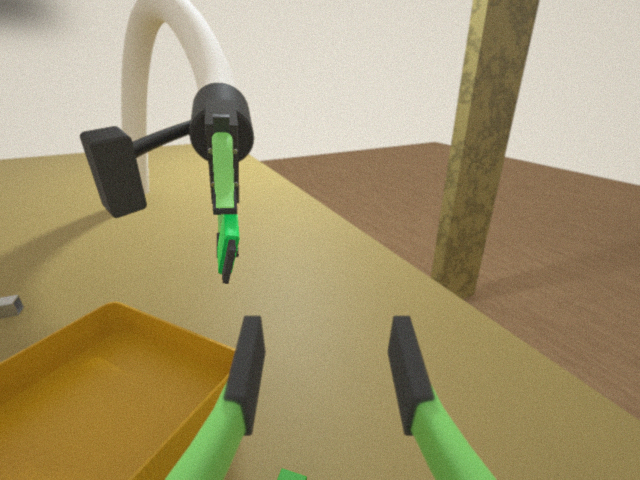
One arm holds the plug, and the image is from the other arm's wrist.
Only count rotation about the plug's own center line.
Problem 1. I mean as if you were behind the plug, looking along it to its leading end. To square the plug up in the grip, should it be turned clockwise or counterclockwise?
Clockwise
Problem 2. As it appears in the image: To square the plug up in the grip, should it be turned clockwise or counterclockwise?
Counterclockwise
